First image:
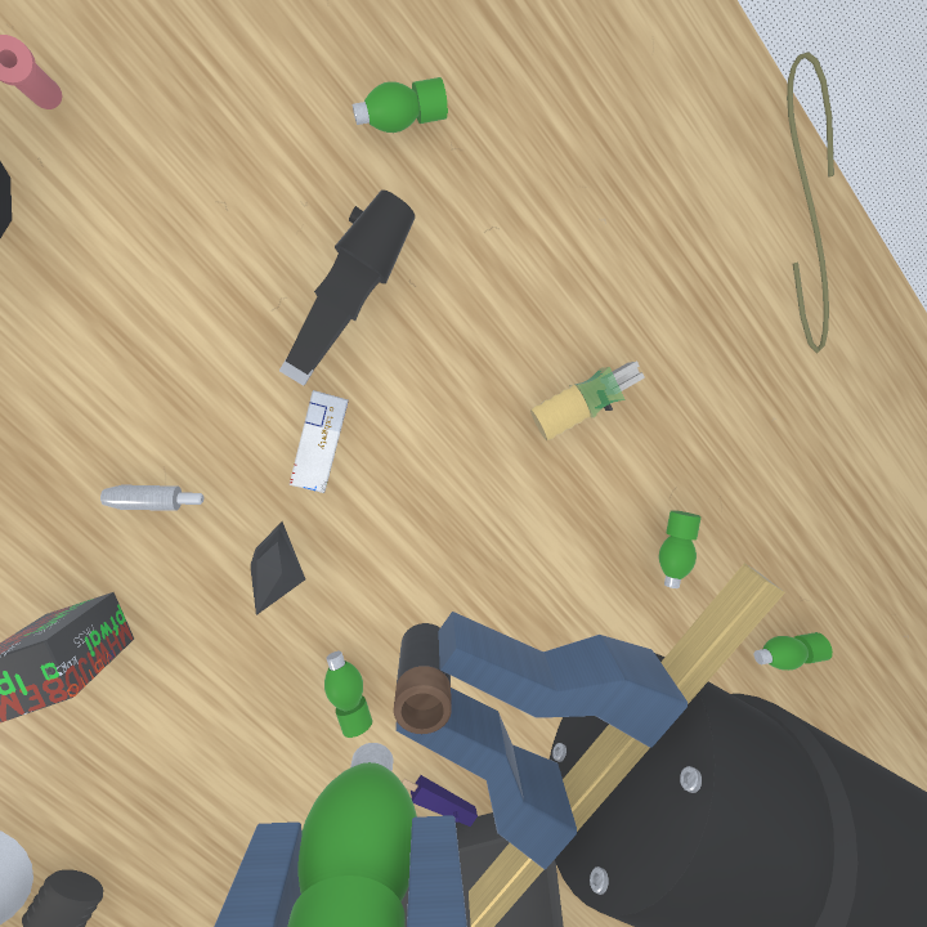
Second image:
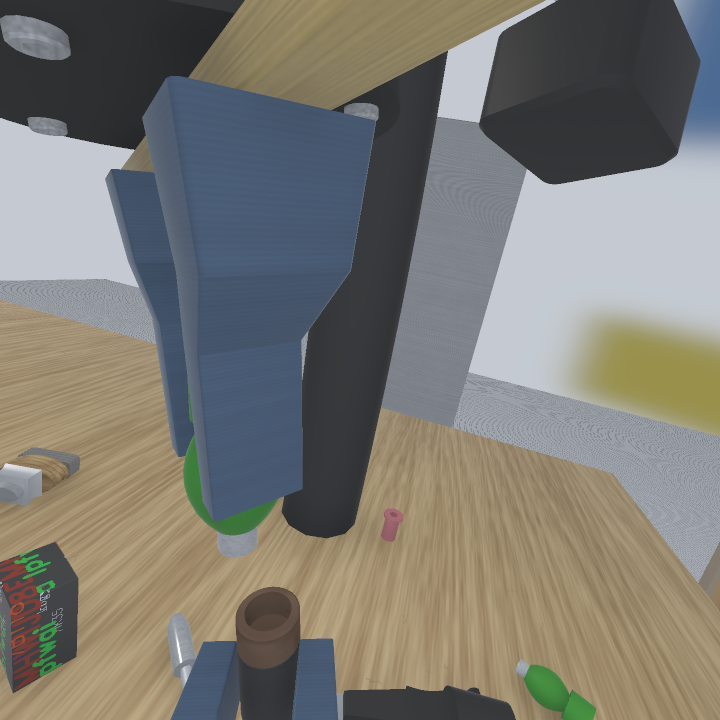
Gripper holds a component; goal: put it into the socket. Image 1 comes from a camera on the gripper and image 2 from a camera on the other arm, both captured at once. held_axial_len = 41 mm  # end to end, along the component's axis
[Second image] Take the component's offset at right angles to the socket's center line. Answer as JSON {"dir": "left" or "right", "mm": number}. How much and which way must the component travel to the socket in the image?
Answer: {"dir": "right", "mm": 5.2}

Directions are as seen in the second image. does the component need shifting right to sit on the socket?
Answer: yes

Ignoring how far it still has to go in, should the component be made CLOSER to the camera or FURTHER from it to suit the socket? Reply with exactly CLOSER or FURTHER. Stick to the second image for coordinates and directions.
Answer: CLOSER

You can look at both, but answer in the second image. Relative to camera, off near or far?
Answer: Far
